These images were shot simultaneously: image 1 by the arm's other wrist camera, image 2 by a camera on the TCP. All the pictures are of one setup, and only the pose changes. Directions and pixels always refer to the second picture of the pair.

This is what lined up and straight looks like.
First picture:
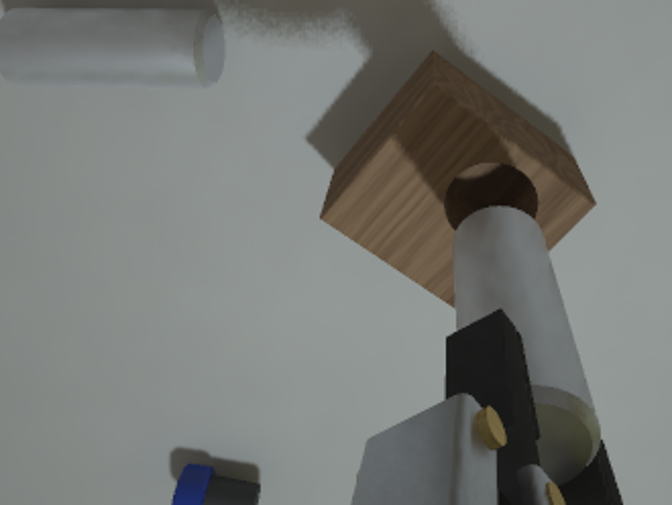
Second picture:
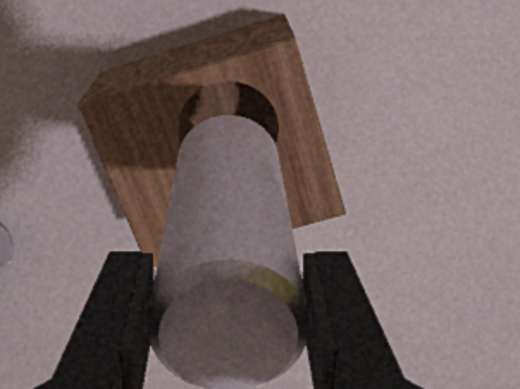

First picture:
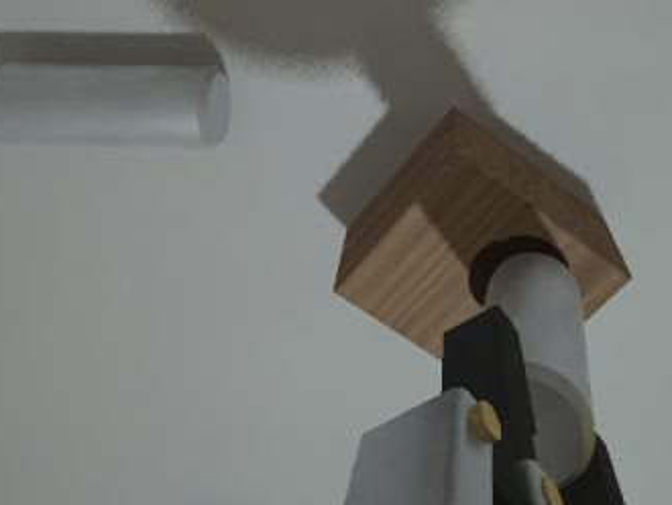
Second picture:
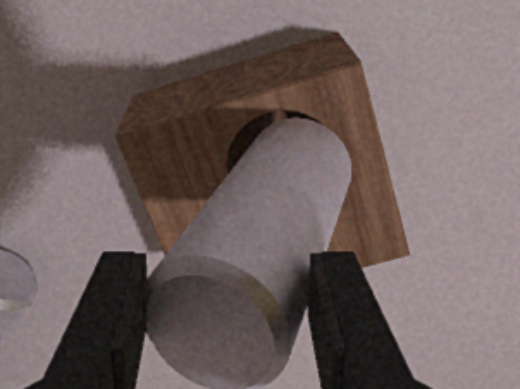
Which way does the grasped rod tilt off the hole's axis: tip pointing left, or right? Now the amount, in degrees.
Right, 19°

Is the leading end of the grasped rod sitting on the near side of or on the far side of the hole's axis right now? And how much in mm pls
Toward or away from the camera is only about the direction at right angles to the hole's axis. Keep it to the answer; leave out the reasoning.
Near side, 0.7 mm

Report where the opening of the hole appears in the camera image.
(282, 163)

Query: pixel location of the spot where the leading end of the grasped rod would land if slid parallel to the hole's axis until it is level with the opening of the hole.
(300, 156)
